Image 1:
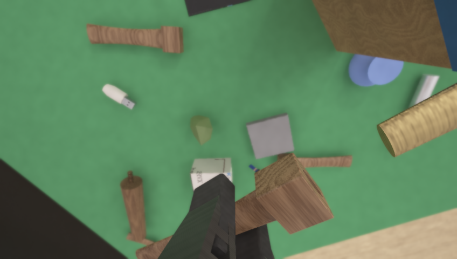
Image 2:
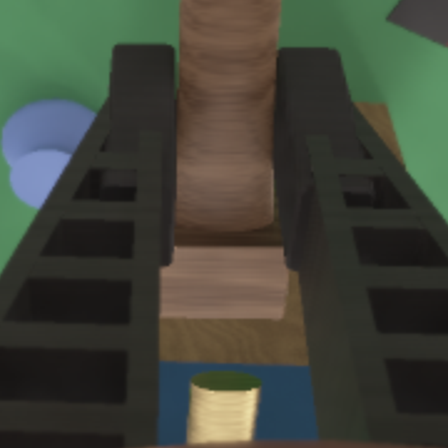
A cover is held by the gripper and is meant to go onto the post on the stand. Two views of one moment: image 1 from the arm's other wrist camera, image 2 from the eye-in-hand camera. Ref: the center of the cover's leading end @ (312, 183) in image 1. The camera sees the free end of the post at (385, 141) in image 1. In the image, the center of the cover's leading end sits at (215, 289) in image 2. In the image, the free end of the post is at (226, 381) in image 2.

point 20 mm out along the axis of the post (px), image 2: (233, 310)
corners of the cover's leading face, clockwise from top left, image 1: (292, 151), (320, 189), (335, 218), (302, 176)
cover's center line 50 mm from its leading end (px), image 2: (229, 31)
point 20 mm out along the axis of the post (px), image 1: (321, 173)
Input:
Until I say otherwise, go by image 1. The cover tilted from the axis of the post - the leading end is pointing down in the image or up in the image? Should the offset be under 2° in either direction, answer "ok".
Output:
ok
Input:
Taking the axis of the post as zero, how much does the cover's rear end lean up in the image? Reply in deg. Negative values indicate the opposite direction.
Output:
1.0
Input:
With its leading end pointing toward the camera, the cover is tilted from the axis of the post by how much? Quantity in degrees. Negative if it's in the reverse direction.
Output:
2.4
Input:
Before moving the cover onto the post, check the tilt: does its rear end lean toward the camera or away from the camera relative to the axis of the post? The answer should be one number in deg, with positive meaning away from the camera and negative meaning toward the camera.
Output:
2.4
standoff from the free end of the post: 24 mm
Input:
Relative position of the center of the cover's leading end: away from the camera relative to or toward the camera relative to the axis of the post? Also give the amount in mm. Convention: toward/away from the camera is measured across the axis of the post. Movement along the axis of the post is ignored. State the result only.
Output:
away, 3 mm
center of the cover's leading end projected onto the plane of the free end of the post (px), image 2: (208, 376)
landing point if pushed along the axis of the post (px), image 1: (387, 147)
